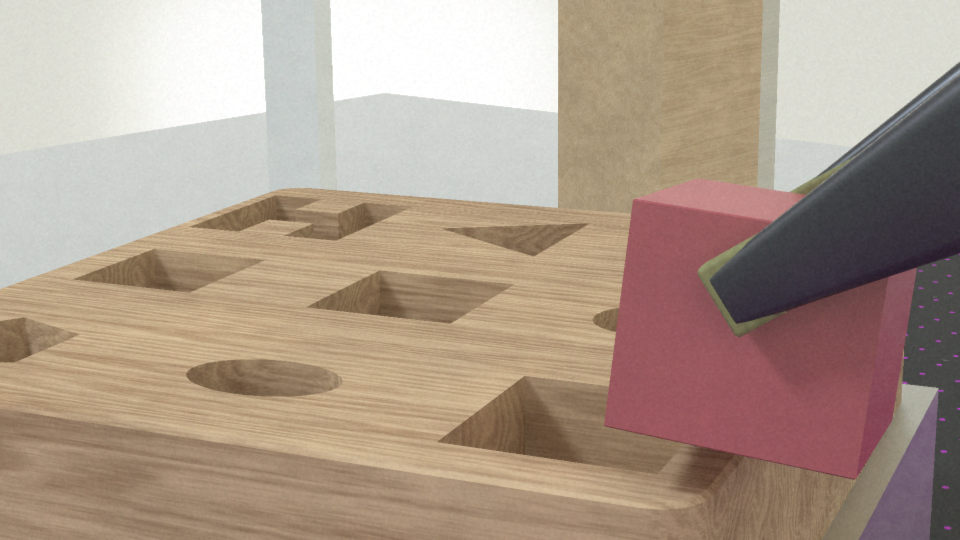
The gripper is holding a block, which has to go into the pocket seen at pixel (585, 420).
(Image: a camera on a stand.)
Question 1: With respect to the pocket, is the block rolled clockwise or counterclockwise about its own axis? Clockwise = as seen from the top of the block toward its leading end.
Counterclockwise
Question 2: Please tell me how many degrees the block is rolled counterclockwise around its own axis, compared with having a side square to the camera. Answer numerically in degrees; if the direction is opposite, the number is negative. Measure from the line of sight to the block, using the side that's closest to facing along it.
-10
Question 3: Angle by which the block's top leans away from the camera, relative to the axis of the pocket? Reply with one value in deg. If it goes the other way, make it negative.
4
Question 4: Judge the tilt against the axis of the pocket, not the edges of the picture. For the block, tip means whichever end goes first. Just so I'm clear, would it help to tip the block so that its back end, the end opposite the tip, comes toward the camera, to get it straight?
Yes
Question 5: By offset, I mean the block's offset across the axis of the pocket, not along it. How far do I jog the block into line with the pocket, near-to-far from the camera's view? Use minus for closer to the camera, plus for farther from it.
+22.9 mm
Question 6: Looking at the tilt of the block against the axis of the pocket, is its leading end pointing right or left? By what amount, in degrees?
Left, 7°
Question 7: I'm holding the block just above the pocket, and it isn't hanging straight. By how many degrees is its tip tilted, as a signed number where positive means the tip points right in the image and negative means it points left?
-7°
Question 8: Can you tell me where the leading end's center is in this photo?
(753, 424)
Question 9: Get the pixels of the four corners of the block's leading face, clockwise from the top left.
(603, 426), (669, 377), (891, 422), (855, 480)
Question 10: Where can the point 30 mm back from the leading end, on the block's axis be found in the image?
(778, 259)
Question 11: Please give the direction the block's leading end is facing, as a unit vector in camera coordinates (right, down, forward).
[-0.11, 0.98, 0.19]
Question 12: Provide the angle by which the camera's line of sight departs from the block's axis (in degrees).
75°
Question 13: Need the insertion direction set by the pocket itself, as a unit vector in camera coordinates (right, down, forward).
[0.01, 0.97, 0.25]
